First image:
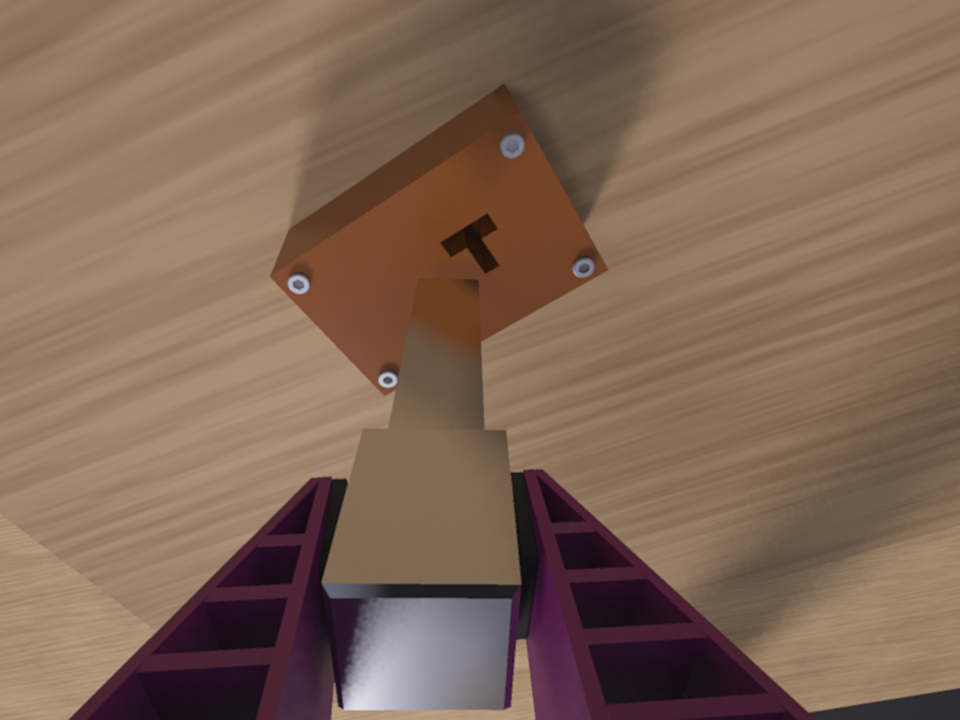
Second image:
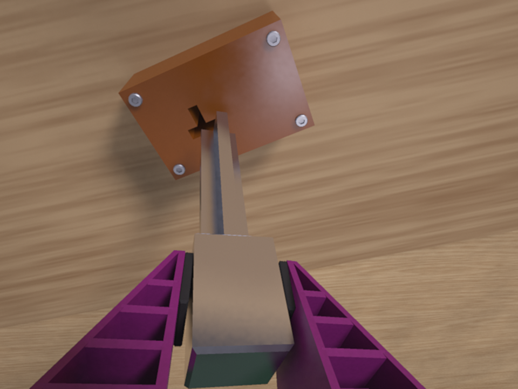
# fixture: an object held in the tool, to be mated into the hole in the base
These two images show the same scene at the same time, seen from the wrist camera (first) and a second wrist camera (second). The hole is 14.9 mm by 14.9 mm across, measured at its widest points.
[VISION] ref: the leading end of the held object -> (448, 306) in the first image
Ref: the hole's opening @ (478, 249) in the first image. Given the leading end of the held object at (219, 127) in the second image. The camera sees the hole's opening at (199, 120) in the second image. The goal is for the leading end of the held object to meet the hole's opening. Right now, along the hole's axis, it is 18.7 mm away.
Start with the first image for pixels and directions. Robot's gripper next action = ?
Swing the object's tail end 3.2° right and 8.1° to the far side, pivoting on its tip. Turn it 33.7° counterclockwise, as seen from its tail end. Shift the object 9.7 mm right and 5.2 mm to the near side. Then slide it straight in.
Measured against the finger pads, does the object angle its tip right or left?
right
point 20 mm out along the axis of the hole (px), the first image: (485, 285)
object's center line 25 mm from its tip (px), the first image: (445, 352)
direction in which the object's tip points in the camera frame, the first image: [-0.01, -0.47, 0.88]
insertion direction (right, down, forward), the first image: [-0.09, -0.58, 0.81]
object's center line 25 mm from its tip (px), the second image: (221, 163)
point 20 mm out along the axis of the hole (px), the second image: (196, 138)
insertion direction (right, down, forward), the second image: [-0.08, -0.57, 0.82]
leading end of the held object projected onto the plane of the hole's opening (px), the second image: (220, 111)
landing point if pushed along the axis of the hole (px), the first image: (445, 271)
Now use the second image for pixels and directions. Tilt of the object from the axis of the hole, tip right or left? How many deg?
4.1° left
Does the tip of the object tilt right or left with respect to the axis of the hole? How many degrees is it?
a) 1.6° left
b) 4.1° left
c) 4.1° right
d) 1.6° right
b
